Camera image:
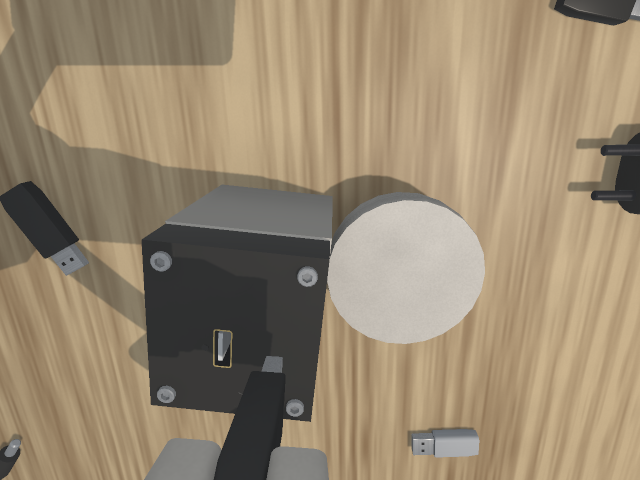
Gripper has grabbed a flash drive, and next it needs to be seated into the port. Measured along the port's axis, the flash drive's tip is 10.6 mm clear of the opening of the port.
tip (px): (273, 376)
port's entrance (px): (222, 348)
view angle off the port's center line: 37.9°
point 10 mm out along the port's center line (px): (212, 370)
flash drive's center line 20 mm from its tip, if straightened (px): (260, 436)
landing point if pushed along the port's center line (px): (278, 353)
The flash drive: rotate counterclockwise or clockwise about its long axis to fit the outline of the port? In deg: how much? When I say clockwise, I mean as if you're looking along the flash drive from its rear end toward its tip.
2.0° clockwise
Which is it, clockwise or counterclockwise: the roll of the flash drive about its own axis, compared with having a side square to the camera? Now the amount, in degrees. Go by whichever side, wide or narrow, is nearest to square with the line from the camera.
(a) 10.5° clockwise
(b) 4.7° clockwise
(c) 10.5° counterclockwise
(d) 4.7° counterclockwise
c
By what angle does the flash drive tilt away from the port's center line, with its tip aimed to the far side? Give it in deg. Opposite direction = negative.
9.1
